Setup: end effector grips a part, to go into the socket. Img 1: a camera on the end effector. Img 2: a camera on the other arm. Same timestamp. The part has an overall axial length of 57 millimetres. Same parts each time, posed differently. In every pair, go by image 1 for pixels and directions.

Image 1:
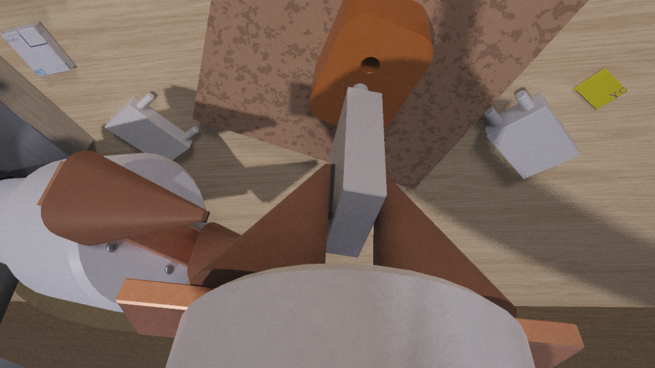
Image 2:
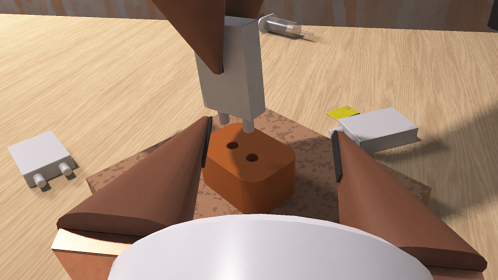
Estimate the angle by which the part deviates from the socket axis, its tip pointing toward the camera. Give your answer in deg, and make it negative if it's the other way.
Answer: -2

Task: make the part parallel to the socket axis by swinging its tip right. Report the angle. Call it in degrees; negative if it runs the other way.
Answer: 1

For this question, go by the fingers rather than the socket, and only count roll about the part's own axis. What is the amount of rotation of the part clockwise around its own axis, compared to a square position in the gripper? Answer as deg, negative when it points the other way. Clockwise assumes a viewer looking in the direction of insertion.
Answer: 5

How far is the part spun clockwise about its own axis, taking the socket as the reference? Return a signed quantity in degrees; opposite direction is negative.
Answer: -11

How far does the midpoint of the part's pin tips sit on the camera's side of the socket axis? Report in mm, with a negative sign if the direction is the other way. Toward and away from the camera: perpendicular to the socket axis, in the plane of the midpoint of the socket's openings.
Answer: 0.8
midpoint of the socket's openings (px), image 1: (361, 81)
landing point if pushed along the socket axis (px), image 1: (356, 79)
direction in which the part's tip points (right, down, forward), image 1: [0.06, -0.74, 0.67]

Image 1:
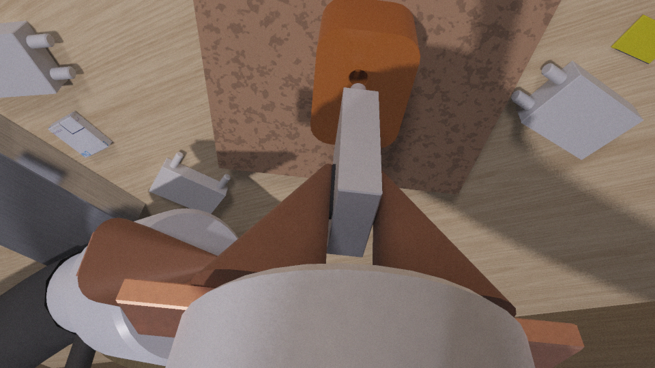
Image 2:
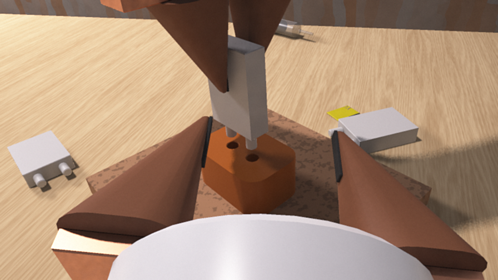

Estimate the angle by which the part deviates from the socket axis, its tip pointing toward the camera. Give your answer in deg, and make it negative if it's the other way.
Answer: 0

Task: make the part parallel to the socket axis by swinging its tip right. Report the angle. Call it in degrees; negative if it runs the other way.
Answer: 0

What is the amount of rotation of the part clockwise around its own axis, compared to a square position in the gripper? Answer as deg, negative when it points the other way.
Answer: 0

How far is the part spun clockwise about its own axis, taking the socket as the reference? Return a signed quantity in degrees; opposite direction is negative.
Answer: 0

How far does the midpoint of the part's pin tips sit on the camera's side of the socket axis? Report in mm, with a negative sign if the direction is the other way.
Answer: 0.0
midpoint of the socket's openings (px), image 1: (355, 97)
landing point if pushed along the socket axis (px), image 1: (355, 97)
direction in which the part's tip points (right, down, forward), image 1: [0.06, -0.74, 0.67]

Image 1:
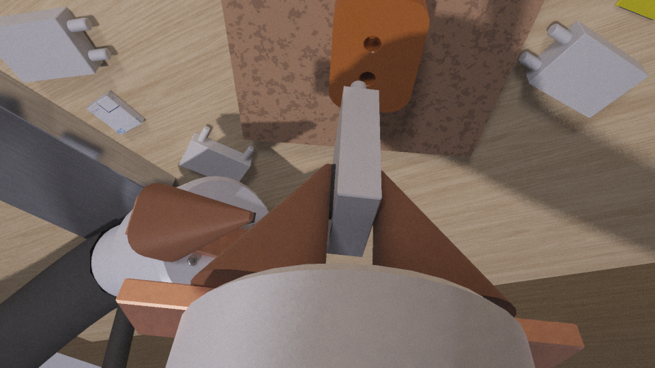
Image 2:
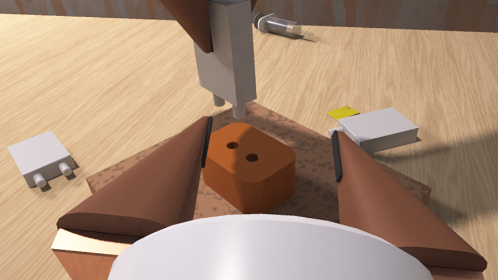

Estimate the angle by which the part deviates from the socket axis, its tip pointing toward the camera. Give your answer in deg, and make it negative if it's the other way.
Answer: 0

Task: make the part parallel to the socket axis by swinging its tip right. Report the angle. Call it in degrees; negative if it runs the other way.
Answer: 0

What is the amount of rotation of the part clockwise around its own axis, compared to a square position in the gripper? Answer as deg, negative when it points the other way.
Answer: 0

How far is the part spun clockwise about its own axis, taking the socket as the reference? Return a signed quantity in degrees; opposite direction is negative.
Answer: 3

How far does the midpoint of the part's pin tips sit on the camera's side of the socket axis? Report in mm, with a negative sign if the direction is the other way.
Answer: 0.8
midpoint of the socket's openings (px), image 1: (369, 62)
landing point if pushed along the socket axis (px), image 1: (356, 61)
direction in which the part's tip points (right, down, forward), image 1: [0.06, -0.77, 0.63]
